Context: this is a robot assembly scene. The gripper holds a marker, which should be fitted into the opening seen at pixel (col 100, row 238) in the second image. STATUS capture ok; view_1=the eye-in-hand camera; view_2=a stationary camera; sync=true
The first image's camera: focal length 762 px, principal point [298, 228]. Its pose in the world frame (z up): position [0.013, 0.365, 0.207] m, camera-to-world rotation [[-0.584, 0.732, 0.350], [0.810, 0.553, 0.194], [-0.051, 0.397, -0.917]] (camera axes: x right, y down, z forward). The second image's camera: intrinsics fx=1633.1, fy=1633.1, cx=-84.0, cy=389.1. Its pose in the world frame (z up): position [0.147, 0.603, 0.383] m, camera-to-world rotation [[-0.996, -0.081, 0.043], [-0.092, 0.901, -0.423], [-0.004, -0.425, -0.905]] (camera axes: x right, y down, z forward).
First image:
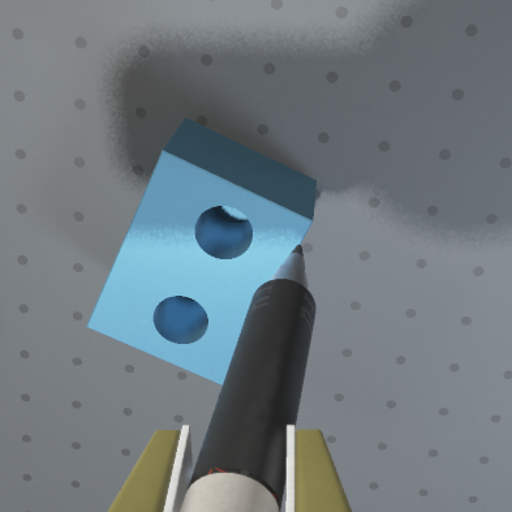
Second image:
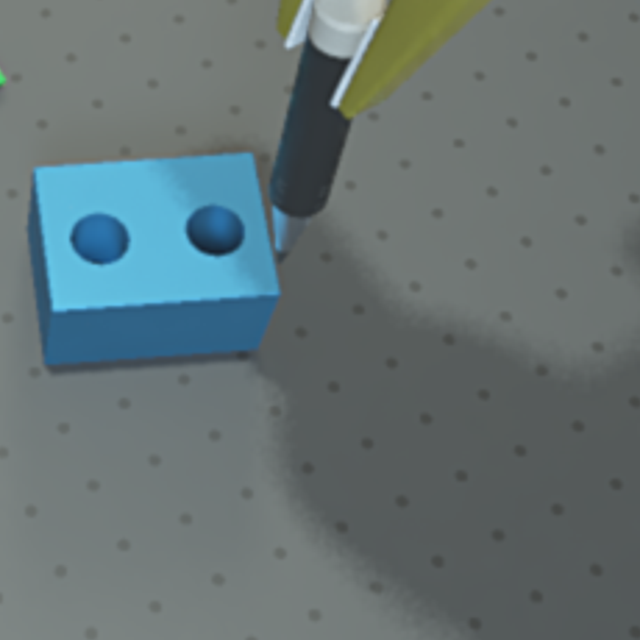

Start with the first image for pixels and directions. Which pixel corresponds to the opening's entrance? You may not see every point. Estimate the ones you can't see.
[180, 320]
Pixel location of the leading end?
[299, 246]
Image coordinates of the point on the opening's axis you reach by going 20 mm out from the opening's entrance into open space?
[165, 361]
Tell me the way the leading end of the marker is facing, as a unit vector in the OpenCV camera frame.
[0.11, -0.41, 0.90]
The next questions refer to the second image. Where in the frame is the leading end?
[279, 261]
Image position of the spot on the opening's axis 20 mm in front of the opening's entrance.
[108, 196]
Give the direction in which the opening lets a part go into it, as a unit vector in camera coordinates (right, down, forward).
[0.00, 0.43, 0.90]
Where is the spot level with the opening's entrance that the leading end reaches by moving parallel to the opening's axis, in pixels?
[269, 286]
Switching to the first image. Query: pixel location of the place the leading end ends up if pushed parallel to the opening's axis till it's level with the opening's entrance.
[301, 226]
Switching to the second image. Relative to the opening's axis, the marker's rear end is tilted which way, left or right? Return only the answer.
Left
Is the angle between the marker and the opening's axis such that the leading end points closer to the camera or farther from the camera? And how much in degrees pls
Closer, 2°
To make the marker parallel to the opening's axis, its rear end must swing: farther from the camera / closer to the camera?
Closer
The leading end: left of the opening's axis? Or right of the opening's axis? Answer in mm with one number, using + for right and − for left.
43.2
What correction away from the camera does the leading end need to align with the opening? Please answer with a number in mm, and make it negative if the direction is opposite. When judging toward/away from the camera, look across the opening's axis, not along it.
0.3
